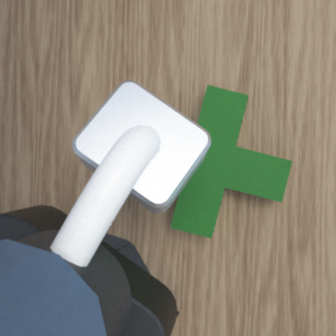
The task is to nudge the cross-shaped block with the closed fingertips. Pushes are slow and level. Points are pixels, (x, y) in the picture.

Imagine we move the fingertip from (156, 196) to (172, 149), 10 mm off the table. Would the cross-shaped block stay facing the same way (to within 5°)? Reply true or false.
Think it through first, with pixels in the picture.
In the picture, it goes mostly up.
The center of mass is at (210, 161).
The push's line passes left of the center of mass.
Pushing up, left of the center of mass, turns it clockwise.
Answer: false
